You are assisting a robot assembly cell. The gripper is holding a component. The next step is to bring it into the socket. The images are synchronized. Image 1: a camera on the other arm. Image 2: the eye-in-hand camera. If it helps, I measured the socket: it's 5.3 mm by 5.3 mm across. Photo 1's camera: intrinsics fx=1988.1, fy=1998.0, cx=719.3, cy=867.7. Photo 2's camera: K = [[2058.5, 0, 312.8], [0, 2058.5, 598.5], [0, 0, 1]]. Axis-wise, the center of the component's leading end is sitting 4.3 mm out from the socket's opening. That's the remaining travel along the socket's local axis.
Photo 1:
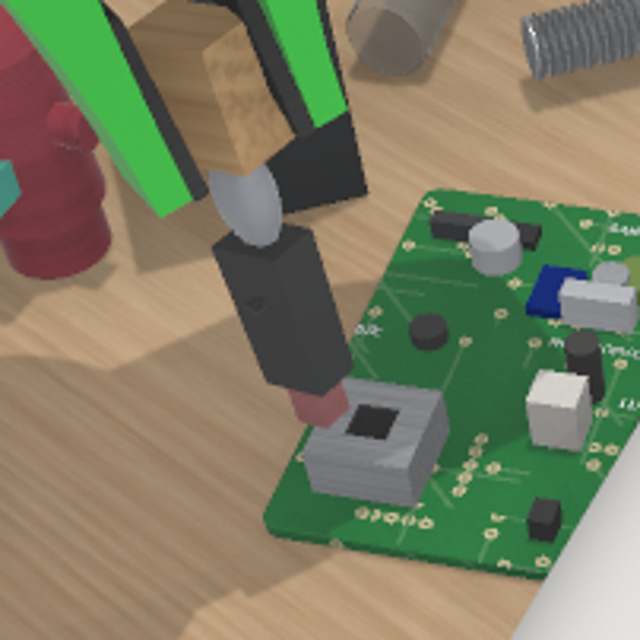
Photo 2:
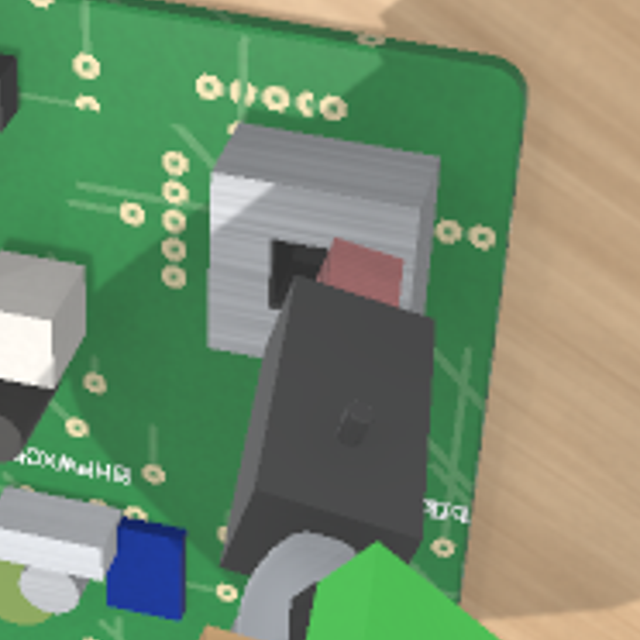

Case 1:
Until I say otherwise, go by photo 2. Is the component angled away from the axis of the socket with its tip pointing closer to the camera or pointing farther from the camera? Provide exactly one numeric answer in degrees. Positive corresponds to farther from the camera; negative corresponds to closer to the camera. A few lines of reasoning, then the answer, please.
Tip at (357, 273)
20 mm back along its center line: (328, 485)
If it were straight, that would be at (282, 450)
The difference has a component of 16.6 px farther from the camera
At about 12.65 px/mm, that's 16.6 / 12.65 = 1.3 mm
Its back end leans asin(1.3 / 20) = 4° that way, so its tip points closer to the camera
Answer: -4
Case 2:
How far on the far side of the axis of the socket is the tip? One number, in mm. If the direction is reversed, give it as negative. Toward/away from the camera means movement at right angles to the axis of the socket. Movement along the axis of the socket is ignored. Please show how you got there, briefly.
Photo 2: tip at (357, 273), socket at (309, 281)
Photo 1: tip at (324, 415), socket at (372, 421)
Let g be the gap along the axis, d the offset away from photo 2's camera, and s the offset to the right in photo 2
s ≈ 2.8 mm
In photo 2 it looks -1.8 mm out along the axis: 0.58 g + 0.81 d - 0.01 s = -1.8
In photo 1 it looks -5.8 mm across the axis (right is positive): 0.72 d - 0.7 s = -5.8
Solving: g = 4.4 mm, d = -5.3 mm
Answer: -5.3
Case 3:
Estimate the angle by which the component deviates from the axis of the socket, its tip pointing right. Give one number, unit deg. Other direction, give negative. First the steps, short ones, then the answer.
Tip at (357, 273)
20 mm back along its center line: (328, 485)
If it were straight, that would be at (282, 450)
The difference has a component of 56.6 px right
At about 16.57 px/mm, that's 56.6 / 16.57 = 3.4 mm
Its back end leans asin(3.4 / 20) = 10° that way, so its tip points left
Answer: -10
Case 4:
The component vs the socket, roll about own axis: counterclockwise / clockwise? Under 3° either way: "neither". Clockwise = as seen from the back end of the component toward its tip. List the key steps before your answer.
Across its tip, its midline runs from (323, 262) to (391, 284)
Matched to the socket, that would run from (321, 269) to (393, 276)
So it's rolled about 16° clockwise
Answer: Clockwise
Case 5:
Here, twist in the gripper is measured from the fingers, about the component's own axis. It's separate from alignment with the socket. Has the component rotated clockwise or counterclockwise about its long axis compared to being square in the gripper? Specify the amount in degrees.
Counterclockwise, 27°
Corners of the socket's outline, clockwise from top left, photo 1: (360, 405), (397, 410), (384, 438), (346, 432)
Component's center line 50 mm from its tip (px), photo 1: (191, 42)
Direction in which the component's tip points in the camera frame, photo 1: [0.15, 0.66, 0.73]
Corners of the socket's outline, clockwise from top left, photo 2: (274, 242), (348, 255), (343, 319), (271, 305)
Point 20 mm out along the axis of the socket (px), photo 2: (232, 450)
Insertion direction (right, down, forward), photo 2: [0.24, -0.65, 0.72]
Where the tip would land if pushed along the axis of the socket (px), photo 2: (371, 239)
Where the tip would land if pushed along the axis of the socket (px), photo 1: (331, 439)
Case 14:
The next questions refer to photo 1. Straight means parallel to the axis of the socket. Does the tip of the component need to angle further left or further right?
Further left
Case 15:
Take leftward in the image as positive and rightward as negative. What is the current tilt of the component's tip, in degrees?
-4°
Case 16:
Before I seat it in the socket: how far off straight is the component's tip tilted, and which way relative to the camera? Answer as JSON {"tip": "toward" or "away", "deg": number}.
{"tip": "toward", "deg": 10}
